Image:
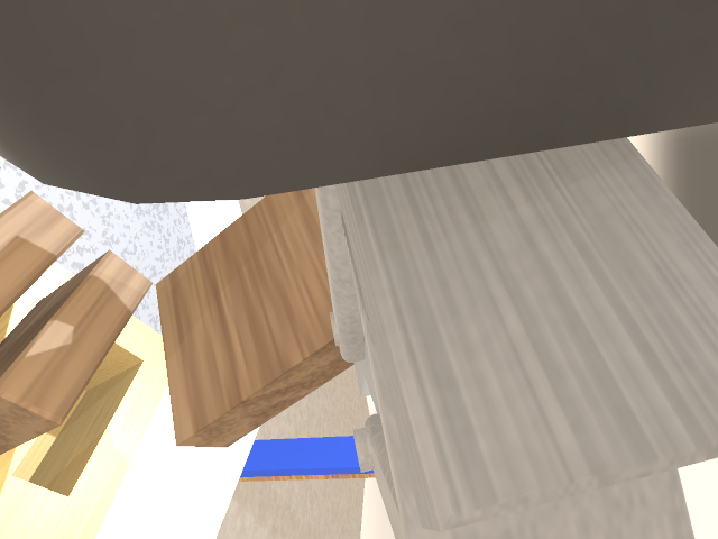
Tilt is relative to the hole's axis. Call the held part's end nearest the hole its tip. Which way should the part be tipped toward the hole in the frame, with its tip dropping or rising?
rising
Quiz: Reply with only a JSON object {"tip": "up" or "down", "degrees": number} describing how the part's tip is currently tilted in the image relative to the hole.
{"tip": "down", "degrees": 9}
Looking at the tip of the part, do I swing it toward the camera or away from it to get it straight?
Away
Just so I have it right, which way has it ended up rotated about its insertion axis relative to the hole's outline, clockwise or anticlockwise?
Anticlockwise
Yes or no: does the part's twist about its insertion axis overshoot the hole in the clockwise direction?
No
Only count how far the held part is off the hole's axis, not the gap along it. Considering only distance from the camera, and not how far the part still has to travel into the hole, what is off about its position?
It is too close to the camera
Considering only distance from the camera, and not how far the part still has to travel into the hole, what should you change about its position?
Move it farther from the camera
